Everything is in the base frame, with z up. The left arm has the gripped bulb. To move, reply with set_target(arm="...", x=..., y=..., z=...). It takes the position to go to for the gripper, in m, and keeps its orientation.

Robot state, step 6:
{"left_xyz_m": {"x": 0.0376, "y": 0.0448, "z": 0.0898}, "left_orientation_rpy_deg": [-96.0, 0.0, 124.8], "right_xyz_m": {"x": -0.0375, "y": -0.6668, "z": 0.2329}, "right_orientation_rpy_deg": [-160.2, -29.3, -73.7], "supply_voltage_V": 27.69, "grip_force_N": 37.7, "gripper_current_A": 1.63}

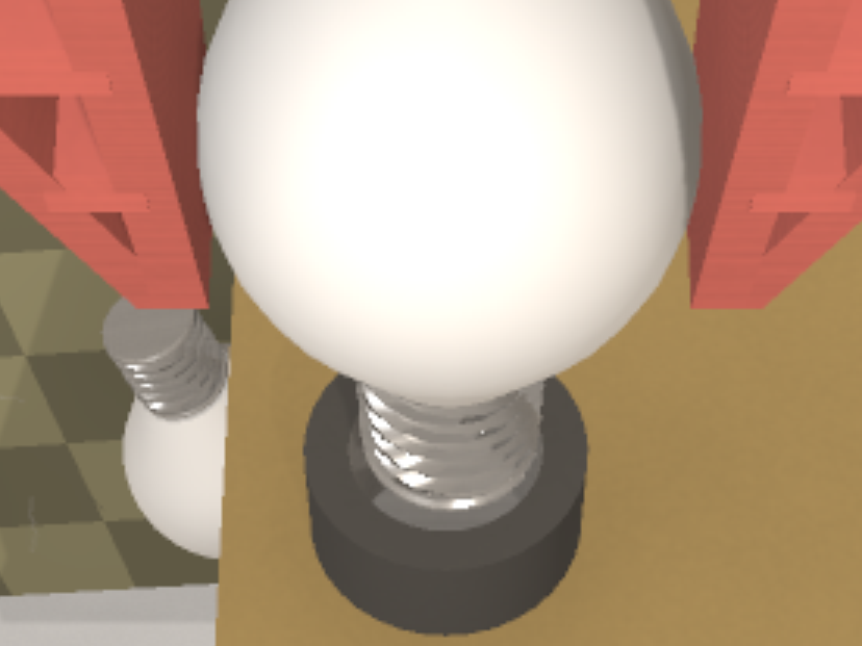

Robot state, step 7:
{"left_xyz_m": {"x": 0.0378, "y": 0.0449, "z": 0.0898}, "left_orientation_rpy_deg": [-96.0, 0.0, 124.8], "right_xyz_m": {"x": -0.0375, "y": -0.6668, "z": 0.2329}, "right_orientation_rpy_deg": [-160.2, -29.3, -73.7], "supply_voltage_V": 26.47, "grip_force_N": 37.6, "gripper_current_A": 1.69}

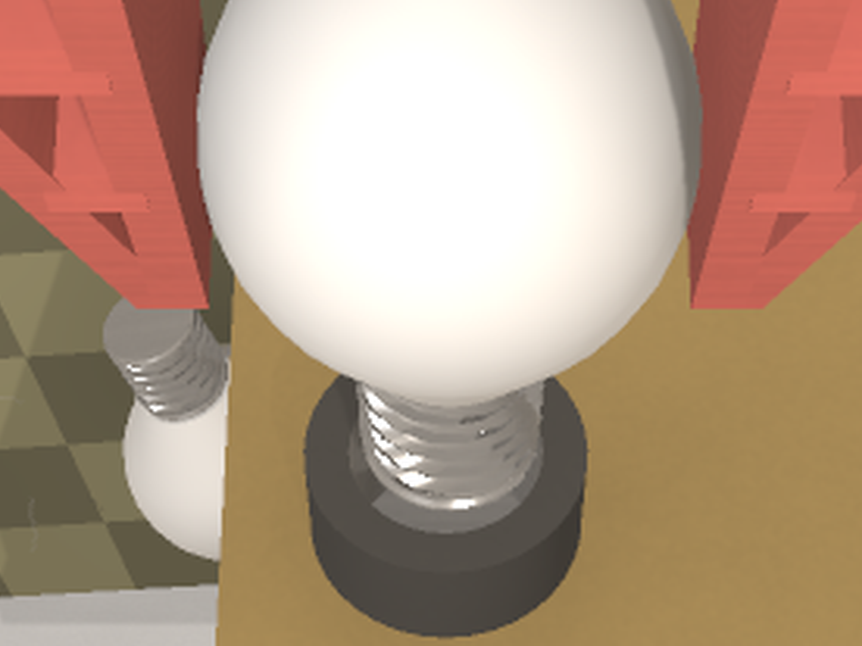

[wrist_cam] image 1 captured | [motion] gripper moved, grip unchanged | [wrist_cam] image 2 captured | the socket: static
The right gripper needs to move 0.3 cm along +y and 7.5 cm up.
set_target(arm="right", x=-0.0375, y=-0.6638, z=0.3079)
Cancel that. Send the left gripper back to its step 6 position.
set_target(arm="left", x=0.0376, y=0.0448, z=0.0898)
